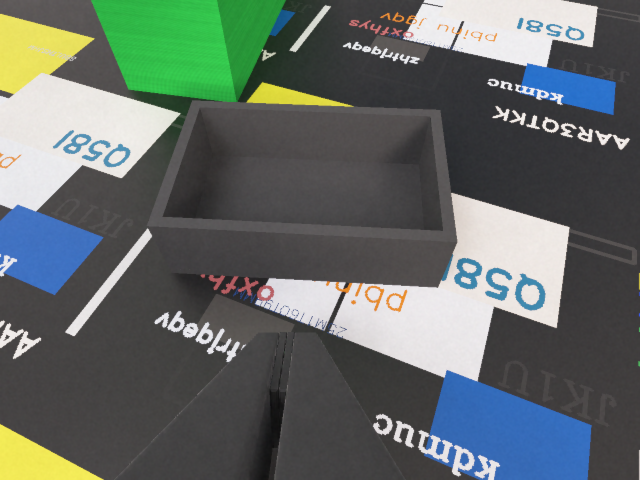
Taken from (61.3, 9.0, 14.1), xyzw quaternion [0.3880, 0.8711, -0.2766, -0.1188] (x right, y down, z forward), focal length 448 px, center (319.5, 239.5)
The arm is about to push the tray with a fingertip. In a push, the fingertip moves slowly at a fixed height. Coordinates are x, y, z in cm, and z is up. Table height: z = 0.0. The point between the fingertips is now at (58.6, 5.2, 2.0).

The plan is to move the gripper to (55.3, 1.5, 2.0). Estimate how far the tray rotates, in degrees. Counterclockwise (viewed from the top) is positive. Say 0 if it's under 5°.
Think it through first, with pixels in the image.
The push goes from (288, 356) to (278, 218).
In the image, it goes mostly up.
The center of mass is at (309, 196). Projected to the push's height, it's at (308, 179).
The push's line passes left of the center of mass.
Pushing up, left of the center of mass, turns it clockwise.
Answer: -6
